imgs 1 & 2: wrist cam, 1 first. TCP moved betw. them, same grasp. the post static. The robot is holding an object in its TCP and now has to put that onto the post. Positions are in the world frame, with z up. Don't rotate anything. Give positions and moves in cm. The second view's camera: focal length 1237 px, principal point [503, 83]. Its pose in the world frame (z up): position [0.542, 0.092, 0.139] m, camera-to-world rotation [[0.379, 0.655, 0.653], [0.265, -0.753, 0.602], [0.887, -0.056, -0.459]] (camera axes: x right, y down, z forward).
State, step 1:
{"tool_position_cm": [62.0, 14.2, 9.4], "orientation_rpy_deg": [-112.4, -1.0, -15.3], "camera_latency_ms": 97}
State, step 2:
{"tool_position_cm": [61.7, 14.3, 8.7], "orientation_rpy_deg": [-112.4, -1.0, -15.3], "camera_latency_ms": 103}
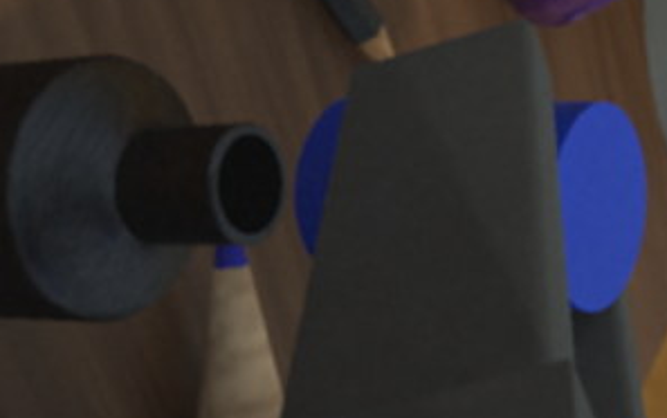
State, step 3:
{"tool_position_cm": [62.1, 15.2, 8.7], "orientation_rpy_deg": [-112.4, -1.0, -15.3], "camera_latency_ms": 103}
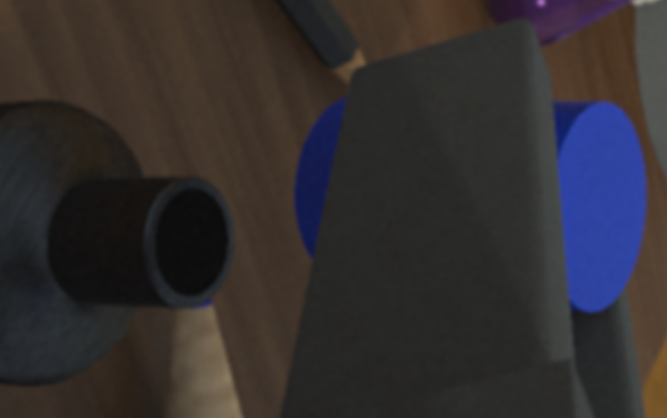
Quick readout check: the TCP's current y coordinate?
15.2

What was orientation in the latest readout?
[-112.4, -1.0, -15.3]

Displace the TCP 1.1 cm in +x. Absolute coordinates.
[63.2, 15.2, 8.7]
